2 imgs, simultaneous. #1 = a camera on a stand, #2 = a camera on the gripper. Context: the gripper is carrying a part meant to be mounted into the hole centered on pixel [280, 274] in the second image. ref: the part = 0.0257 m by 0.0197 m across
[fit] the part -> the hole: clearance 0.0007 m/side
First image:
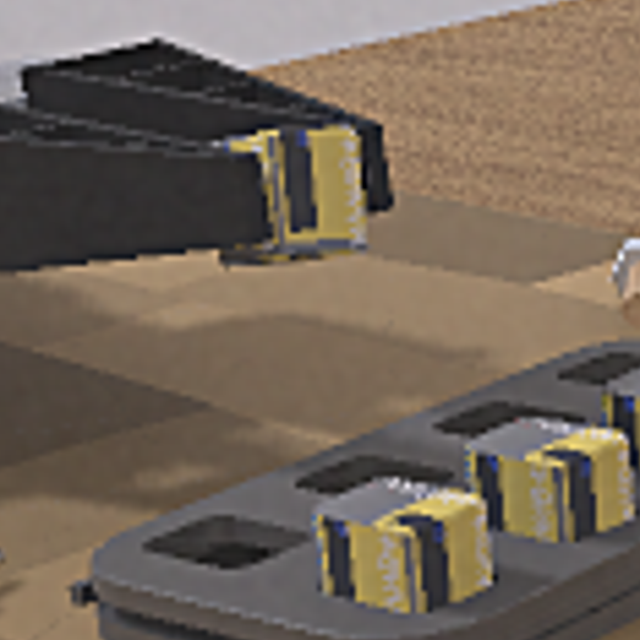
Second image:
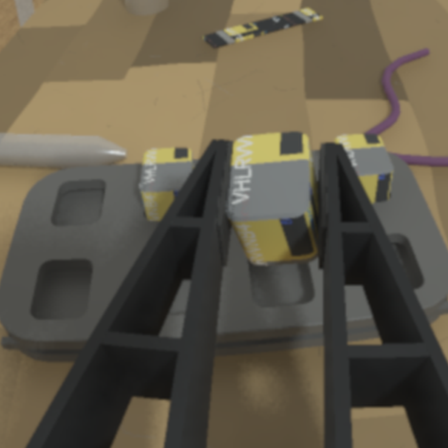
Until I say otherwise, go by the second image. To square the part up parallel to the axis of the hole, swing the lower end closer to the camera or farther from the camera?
Closer
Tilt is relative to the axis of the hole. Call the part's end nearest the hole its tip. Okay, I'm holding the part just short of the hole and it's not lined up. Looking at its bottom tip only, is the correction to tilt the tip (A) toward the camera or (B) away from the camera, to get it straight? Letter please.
A
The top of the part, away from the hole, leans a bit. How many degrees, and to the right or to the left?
10° to the left
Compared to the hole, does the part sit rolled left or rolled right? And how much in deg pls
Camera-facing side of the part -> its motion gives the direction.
9° left
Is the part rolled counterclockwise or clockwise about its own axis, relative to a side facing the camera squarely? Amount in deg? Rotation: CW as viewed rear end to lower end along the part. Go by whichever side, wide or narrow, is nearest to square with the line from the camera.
16° clockwise
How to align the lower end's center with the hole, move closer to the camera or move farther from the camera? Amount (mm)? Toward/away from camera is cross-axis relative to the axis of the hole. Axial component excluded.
16 mm farther
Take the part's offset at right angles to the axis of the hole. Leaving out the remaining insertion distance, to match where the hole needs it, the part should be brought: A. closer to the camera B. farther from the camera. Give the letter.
B
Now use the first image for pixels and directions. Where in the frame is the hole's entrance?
(374, 479)
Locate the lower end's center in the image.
(294, 260)
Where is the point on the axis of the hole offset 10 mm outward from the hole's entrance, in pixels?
(369, 429)
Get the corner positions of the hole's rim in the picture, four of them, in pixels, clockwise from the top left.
(284, 485), (361, 453), (465, 473), (388, 506)
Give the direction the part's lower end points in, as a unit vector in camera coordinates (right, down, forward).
[0.09, 0.99, 0.06]
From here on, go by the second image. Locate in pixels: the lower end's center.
(284, 223)
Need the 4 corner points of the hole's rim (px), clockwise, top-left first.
(246, 248), (304, 243), (317, 302), (253, 309)
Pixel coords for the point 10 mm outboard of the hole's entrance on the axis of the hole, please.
(280, 255)
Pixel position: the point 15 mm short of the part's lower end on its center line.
(274, 192)
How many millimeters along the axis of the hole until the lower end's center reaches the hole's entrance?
41 mm
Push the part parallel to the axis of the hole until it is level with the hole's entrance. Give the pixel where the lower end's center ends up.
(284, 311)
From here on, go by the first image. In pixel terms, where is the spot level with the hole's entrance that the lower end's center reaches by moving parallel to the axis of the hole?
(317, 466)
